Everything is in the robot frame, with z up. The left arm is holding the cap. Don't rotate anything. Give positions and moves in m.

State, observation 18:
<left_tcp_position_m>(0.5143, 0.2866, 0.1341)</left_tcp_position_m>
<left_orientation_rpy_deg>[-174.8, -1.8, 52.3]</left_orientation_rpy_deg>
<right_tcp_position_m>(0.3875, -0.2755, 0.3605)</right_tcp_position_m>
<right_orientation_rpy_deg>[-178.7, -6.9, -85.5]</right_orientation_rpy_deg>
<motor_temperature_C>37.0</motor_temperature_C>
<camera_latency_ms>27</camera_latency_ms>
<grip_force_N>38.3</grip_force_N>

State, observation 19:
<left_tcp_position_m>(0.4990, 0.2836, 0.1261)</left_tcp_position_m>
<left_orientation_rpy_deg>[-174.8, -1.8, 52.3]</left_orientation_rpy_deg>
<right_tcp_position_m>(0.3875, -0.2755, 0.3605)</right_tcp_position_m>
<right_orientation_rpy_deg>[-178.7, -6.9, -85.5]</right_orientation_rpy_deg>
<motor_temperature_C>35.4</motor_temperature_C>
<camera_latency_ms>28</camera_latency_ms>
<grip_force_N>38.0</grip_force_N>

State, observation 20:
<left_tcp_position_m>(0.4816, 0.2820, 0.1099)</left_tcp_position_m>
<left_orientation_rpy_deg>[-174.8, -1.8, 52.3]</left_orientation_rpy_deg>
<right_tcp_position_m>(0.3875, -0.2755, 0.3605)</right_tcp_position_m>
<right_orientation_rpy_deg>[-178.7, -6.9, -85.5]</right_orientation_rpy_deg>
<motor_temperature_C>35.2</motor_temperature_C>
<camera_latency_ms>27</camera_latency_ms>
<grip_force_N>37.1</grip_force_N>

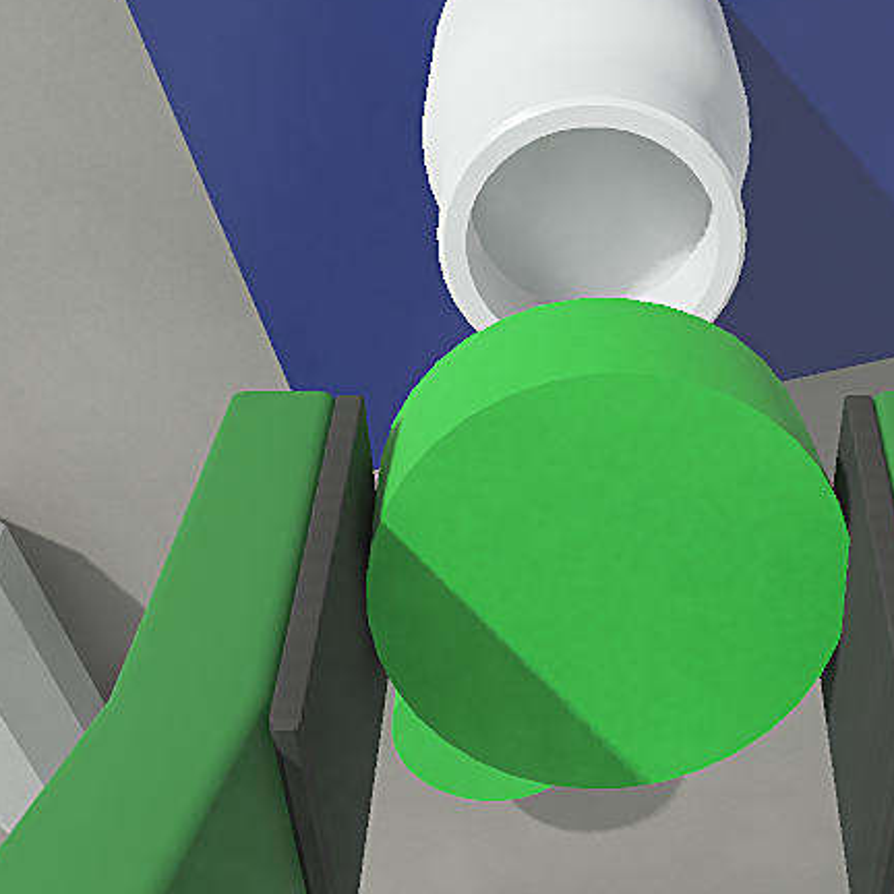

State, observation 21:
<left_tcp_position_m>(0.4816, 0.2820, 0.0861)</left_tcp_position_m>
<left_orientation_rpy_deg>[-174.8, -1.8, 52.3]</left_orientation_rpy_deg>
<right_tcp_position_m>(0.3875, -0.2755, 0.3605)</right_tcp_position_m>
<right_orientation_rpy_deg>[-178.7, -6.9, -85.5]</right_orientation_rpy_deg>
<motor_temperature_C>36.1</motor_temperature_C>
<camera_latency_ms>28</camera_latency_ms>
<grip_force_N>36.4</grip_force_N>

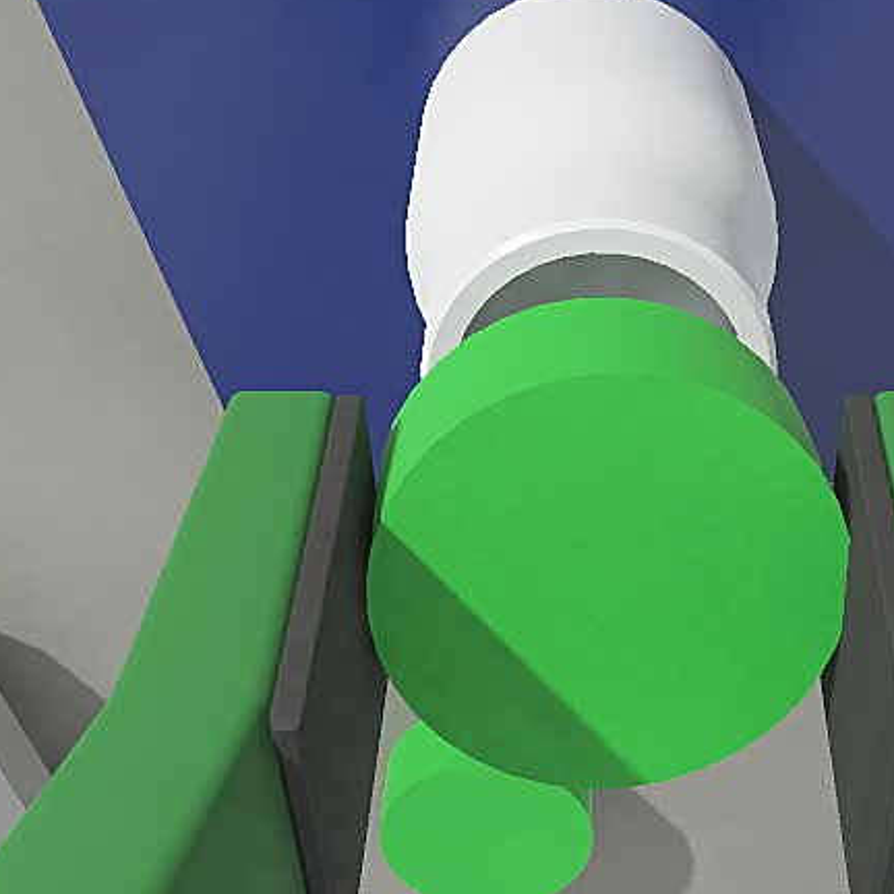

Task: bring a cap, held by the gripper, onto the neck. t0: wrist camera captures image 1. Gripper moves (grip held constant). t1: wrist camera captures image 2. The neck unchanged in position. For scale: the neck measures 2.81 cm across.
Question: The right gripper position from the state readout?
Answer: (0.3875, -0.2755, 0.3605)
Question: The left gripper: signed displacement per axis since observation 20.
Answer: (0.0000, 0.0000, -0.0238)
